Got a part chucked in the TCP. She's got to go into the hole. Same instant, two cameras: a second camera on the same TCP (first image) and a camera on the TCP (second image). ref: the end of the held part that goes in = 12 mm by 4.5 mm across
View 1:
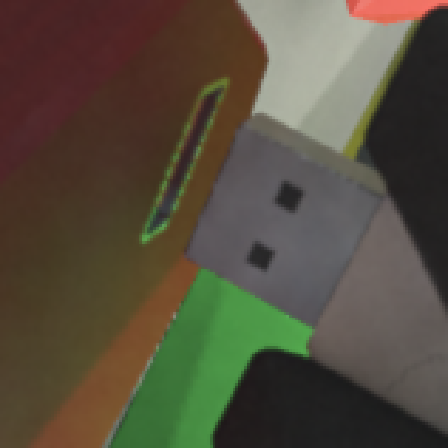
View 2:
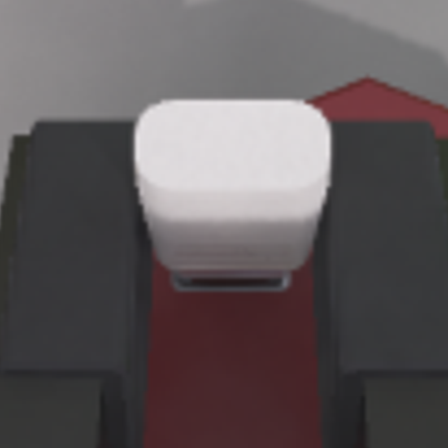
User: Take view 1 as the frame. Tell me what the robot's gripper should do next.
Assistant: It's lined up and straight, so slide it straight in.
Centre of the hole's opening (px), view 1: (183, 161)
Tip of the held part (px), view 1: (219, 184)
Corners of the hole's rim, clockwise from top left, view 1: (201, 94), (225, 82), (167, 220), (143, 238)
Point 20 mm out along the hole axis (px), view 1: (412, 284)
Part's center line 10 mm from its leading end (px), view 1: (332, 245)
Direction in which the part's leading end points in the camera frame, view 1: [-0.84, -0.50, 0.21]
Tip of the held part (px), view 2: (232, 259)
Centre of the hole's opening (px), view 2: (230, 265)
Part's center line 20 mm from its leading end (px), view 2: (232, 218)
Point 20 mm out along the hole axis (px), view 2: (229, 226)
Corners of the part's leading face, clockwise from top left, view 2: (180, 240), (284, 240), (284, 278), (180, 278)
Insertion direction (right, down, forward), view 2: [0.01, 0.33, 0.94]
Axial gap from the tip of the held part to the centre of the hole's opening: 3.4 mm
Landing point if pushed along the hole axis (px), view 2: (232, 265)
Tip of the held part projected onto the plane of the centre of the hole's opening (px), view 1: (182, 164)
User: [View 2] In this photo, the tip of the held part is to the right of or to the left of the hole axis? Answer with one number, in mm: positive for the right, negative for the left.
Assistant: 0.3
